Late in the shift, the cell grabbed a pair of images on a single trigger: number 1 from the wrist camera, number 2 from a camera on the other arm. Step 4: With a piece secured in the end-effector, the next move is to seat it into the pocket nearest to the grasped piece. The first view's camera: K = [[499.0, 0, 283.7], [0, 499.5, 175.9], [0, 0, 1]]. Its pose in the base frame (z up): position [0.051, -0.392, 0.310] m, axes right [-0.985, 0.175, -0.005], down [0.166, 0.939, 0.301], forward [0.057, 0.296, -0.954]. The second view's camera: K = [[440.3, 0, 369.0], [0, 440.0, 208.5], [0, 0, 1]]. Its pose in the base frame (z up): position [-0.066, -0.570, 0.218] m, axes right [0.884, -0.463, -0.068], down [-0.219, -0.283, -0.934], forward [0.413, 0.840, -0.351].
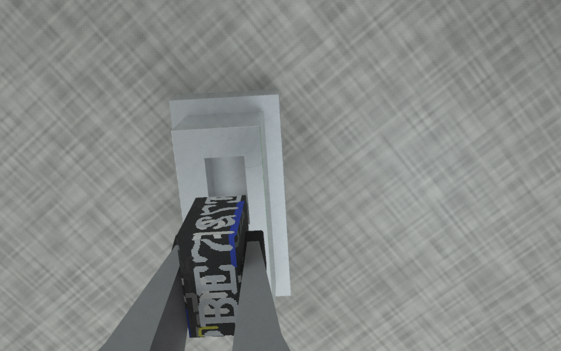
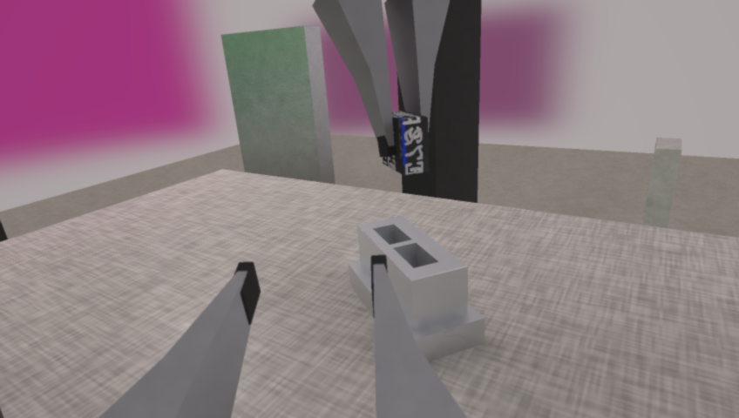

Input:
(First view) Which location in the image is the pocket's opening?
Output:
[227, 191]
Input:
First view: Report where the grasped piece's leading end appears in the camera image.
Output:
[225, 239]
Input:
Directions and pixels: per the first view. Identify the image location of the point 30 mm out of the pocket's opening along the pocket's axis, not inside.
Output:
[220, 213]
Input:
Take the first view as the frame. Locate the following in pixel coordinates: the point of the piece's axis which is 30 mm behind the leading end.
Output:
[214, 278]
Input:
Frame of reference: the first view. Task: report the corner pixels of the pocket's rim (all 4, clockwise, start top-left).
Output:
[204, 158], [244, 156], [250, 224], [211, 226]
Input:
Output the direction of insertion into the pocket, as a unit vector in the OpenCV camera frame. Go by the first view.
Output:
[0.00, -0.30, 0.95]
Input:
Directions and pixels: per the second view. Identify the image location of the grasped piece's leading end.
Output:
[404, 167]
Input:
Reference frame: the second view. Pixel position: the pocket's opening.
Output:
[414, 254]
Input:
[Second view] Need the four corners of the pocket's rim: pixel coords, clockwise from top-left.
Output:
[392, 248], [415, 242], [438, 261], [413, 268]
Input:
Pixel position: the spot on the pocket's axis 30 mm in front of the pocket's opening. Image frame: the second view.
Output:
[413, 218]
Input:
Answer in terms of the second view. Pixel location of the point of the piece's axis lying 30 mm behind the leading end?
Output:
[403, 124]
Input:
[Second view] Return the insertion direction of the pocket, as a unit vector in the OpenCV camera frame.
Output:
[0.07, 0.93, 0.35]
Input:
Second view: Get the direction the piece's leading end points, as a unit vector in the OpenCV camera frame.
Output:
[0.07, 0.93, 0.35]
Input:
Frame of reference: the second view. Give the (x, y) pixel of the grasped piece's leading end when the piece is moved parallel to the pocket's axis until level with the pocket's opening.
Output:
[408, 259]
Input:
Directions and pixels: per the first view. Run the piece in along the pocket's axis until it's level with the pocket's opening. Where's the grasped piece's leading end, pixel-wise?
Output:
[241, 181]
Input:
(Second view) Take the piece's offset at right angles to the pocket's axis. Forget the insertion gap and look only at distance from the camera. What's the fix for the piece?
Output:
Move it away from the camera.
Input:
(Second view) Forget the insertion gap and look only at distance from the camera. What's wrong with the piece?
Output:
Too close to the camera.
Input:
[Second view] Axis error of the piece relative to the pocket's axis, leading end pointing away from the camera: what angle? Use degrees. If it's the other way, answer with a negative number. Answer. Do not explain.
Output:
0.0
